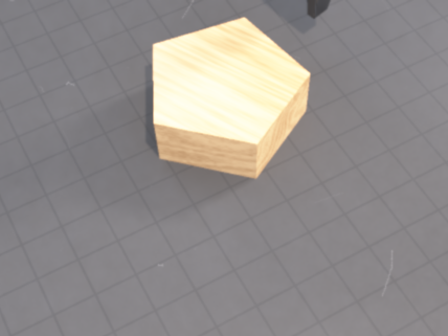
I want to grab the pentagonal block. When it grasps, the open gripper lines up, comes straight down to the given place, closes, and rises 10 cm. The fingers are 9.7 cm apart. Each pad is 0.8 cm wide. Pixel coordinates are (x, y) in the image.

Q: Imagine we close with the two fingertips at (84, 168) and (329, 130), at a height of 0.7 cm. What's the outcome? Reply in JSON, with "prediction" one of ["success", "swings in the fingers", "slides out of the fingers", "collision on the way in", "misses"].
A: {"prediction": "slides out of the fingers"}
